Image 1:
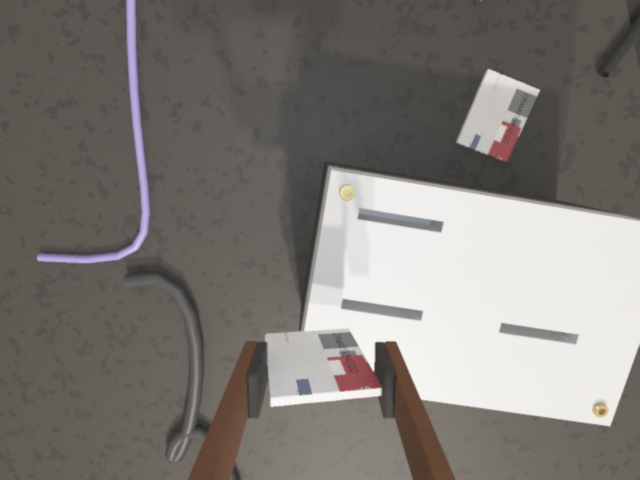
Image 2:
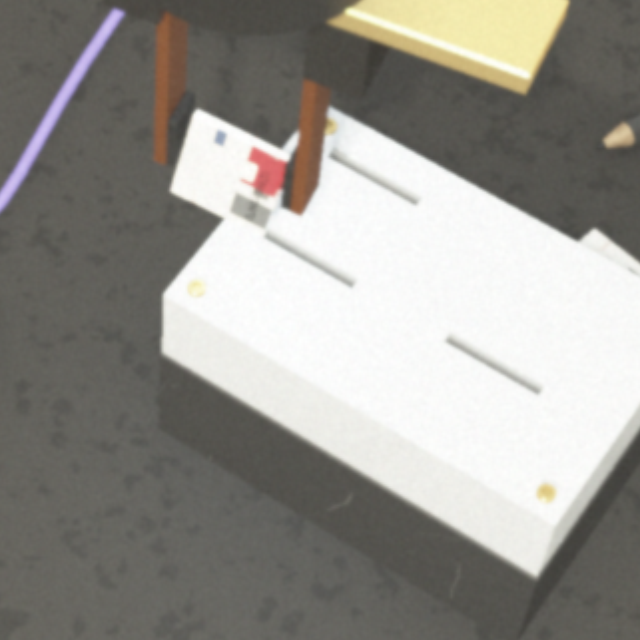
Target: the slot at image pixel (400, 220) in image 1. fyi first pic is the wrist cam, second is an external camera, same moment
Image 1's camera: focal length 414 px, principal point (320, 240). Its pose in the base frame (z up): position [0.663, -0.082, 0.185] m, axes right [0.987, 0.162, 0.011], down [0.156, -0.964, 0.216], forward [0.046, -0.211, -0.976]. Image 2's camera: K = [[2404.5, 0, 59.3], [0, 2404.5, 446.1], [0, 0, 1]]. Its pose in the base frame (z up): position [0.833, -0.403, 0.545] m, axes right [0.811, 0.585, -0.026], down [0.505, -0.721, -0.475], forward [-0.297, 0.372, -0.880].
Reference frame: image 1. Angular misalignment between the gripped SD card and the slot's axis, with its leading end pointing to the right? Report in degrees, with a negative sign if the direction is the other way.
-9
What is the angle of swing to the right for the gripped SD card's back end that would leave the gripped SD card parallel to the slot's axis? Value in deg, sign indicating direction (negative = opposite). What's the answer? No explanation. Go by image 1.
-9
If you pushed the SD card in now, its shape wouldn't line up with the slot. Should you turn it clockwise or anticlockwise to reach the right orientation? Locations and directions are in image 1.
Turn it clockwise.
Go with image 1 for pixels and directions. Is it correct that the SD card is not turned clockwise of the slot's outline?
Yes
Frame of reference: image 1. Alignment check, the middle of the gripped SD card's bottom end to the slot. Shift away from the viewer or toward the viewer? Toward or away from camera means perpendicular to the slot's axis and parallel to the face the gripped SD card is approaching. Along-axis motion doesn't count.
toward
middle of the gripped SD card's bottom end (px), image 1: (307, 334)
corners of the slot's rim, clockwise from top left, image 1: (359, 207), (444, 221), (441, 232), (357, 219)
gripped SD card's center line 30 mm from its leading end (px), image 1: (326, 391)
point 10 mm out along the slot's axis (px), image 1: (408, 226)
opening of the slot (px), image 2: (374, 176)
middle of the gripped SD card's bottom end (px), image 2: (218, 210)
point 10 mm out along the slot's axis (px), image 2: (378, 152)
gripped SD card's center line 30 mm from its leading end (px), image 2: (242, 141)
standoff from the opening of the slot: 10 mm
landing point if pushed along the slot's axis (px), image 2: (216, 233)
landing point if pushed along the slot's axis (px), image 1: (308, 320)
